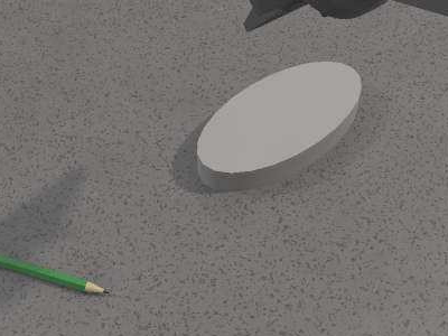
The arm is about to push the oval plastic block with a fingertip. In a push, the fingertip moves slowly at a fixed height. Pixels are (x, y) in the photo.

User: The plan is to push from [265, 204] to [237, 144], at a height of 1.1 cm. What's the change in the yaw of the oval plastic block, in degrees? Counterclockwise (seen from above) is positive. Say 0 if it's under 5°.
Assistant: -21
